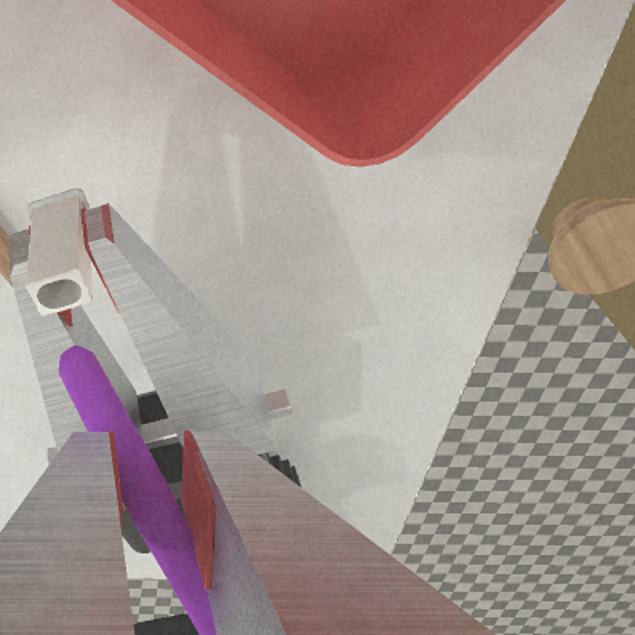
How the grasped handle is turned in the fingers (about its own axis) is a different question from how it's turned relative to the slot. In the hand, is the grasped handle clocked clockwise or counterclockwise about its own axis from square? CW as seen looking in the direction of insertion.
Counterclockwise
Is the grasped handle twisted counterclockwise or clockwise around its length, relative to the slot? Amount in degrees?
Counterclockwise, 5 deg
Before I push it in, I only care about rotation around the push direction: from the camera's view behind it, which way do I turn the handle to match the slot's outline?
Clockwise
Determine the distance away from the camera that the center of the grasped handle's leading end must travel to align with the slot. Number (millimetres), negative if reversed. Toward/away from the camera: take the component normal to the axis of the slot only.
+1.6
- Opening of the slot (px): [59, 294]
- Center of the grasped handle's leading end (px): [71, 353]
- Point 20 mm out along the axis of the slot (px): [58, 345]
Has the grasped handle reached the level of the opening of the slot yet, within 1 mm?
No
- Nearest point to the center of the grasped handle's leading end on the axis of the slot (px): [57, 358]
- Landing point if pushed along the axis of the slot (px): [71, 289]
